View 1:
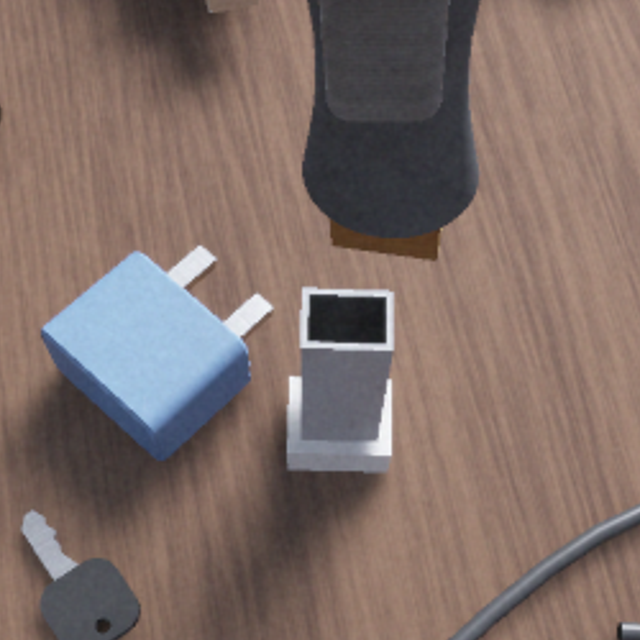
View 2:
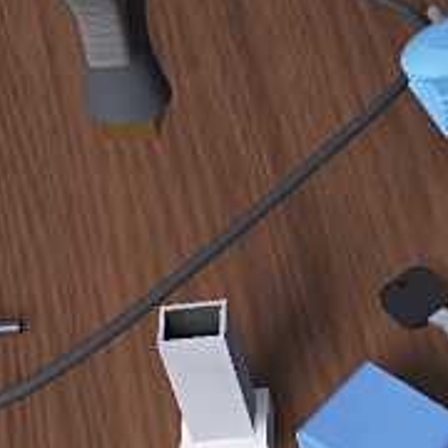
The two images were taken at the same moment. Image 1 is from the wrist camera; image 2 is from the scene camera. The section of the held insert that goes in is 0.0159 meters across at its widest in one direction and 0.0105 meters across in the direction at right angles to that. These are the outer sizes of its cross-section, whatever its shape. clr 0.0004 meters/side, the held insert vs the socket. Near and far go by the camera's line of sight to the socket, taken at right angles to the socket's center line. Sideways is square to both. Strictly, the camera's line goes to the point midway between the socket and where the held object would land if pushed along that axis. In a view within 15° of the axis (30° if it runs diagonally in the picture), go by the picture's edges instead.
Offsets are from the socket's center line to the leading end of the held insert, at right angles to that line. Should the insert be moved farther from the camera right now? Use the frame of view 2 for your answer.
No

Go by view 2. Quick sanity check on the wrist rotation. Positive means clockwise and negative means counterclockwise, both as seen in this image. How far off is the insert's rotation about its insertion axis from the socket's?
9.4°

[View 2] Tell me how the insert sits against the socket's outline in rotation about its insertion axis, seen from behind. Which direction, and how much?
Clockwise, 9.4 degrees

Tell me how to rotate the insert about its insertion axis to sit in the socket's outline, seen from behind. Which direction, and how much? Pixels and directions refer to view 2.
Counterclockwise, 9.4 degrees

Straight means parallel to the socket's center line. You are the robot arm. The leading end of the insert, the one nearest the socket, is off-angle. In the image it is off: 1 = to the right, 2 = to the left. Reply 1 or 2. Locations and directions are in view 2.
2

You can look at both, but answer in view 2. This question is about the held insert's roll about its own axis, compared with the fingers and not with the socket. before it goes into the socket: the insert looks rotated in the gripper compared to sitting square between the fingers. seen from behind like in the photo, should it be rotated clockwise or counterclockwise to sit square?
counterclockwise

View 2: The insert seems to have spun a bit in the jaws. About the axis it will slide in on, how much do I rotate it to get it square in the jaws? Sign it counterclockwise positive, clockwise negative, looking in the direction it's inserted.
9.4°
